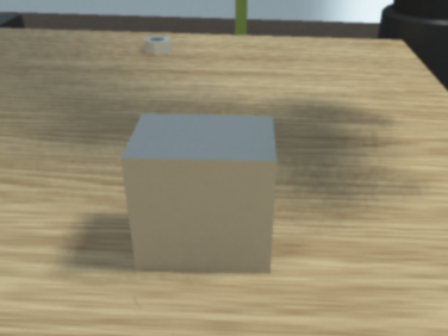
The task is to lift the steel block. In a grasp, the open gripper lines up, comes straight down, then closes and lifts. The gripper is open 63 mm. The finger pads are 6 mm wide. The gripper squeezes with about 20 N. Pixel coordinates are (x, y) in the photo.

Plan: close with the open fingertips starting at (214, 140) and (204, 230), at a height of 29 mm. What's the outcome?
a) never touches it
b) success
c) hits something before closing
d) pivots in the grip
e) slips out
b
